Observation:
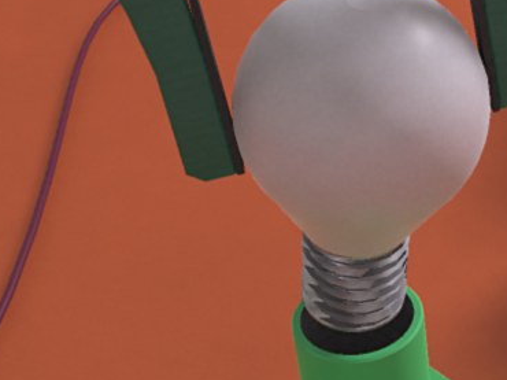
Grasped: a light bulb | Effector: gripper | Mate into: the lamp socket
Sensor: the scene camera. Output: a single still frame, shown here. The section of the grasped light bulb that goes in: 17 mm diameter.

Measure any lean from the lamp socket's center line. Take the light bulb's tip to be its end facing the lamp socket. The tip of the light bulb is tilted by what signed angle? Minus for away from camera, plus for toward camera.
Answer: -6°

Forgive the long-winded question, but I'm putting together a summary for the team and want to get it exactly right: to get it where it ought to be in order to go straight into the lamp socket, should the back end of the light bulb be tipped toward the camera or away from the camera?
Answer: Away

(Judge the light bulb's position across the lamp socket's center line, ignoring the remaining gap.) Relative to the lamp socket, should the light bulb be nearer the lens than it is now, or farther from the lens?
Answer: Nearer

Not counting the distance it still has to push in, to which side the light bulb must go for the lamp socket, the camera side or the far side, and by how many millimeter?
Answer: To the camera side, 2 mm.

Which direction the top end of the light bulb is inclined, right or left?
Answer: It is inclined to the right.

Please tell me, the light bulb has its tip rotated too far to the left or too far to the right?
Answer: Too far to the left.

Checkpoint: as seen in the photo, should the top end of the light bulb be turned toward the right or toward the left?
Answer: left
